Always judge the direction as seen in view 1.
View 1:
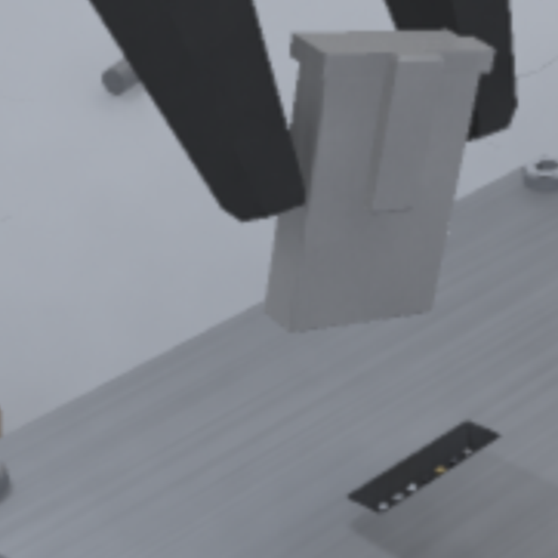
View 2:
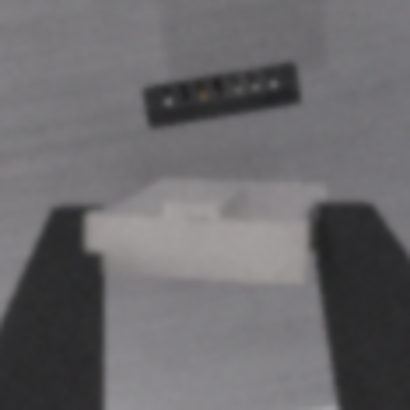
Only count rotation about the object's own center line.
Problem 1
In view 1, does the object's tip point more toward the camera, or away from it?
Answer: away
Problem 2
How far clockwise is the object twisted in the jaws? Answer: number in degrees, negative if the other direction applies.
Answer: 1
